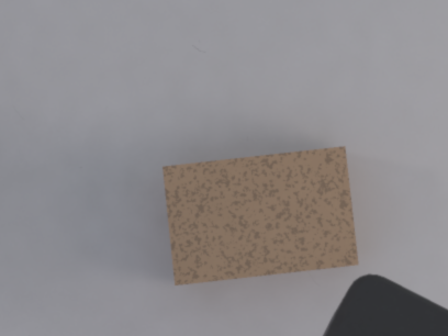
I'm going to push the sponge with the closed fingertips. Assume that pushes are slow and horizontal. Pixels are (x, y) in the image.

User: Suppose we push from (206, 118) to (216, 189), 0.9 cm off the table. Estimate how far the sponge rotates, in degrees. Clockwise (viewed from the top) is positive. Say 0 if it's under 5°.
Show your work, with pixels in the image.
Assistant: In the image, it goes mostly down.
The center of mass is at (262, 216).
The push's line passes left of the center of mass.
Pushing down, left of the center of mass, turns it counterclockwise.
Answer: -14
